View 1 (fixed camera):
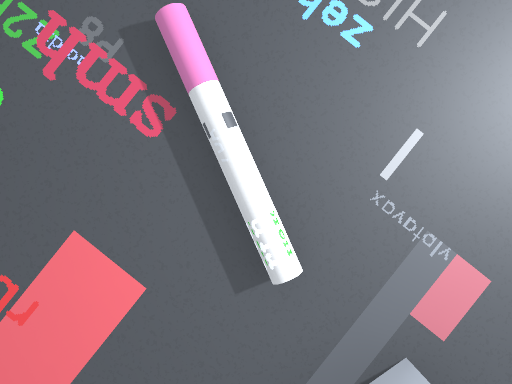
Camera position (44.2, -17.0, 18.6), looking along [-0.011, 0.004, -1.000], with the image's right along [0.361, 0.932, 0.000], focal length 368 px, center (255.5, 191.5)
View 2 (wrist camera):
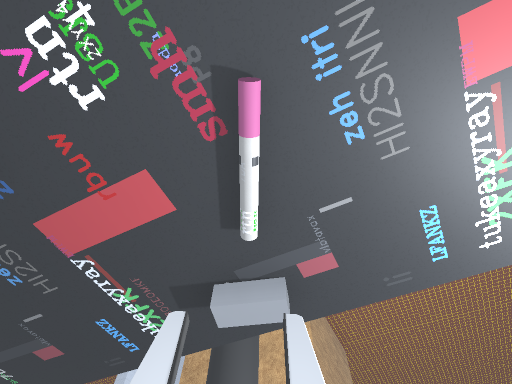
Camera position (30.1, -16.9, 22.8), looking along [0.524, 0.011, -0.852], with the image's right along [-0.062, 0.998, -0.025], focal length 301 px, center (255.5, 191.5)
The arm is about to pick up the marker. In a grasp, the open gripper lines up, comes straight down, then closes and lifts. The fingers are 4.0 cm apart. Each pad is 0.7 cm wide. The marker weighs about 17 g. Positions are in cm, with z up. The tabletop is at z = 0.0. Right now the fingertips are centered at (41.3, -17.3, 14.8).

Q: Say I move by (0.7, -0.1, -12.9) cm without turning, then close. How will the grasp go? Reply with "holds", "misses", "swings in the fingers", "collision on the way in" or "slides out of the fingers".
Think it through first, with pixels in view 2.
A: Open fingertips: (223, 180) and (273, 181)
Their height above the table: 1.8 cm
Way in: clear.
Between the pads: nothing. They close 0.2 cm short of it.
Answer: misses

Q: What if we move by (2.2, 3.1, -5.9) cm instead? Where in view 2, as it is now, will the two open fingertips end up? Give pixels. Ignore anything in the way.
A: (260, 259) and (324, 260)

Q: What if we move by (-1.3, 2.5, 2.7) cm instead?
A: (246, 367) and (369, 370)

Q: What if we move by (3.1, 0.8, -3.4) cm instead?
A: (218, 299) and (288, 300)

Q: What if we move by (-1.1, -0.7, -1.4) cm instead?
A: (178, 272) and (268, 274)

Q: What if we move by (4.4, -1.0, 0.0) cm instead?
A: (174, 370) and (254, 373)

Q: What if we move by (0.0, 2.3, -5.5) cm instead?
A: (249, 235) and (318, 236)

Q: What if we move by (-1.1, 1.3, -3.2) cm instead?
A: (227, 248) and (308, 249)
